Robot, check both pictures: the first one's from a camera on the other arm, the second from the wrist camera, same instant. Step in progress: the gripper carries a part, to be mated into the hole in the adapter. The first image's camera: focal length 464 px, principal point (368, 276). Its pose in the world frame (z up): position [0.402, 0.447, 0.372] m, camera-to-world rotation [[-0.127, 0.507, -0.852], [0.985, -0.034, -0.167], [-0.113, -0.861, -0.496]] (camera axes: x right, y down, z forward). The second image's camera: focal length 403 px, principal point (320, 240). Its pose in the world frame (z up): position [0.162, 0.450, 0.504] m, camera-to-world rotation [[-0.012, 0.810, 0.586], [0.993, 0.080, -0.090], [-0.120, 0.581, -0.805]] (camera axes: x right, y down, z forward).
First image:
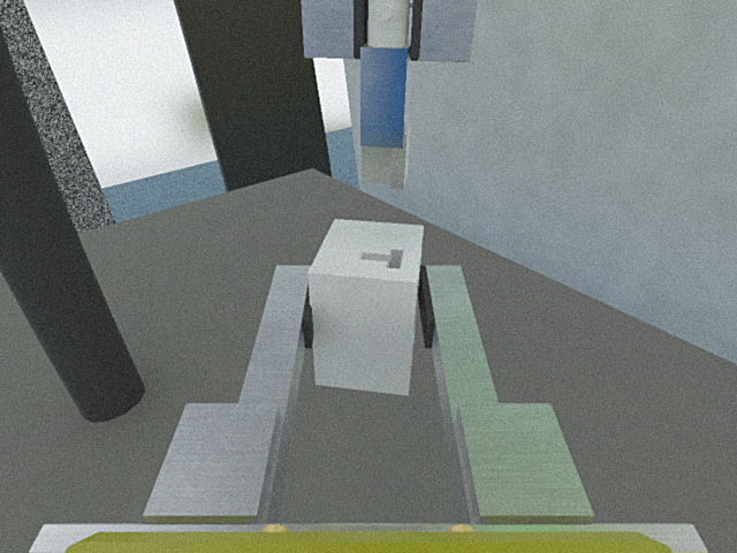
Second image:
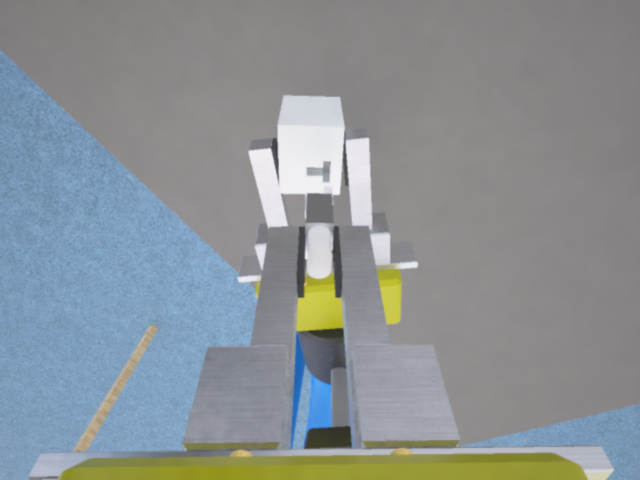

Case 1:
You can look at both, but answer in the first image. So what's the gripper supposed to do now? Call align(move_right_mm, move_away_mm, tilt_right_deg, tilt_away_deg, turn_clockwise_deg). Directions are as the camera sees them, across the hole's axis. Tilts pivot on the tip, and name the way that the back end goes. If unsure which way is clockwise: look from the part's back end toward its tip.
align(0.0, 0.1, 0, 0, 0)
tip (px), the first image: (384, 180)
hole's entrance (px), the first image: (381, 256)
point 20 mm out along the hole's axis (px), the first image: (383, 201)
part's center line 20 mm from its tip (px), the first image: (386, 113)
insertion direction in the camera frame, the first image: [-0.01, 0.85, 0.53]
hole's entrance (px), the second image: (318, 172)
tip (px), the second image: (318, 196)
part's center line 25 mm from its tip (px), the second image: (318, 224)
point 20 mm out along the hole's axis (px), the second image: (318, 190)
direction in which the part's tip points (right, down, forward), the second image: [-0.01, -0.60, 0.80]
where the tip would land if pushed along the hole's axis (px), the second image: (318, 172)
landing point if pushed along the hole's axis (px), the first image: (381, 256)
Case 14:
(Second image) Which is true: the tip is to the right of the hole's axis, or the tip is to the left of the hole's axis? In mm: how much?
0 mm
